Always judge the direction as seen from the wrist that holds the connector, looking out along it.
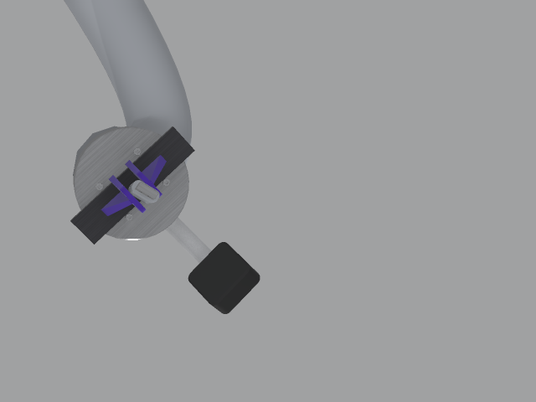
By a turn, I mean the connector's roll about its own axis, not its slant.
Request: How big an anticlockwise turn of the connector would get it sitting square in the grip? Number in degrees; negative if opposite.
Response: +15
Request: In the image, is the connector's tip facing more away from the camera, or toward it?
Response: toward
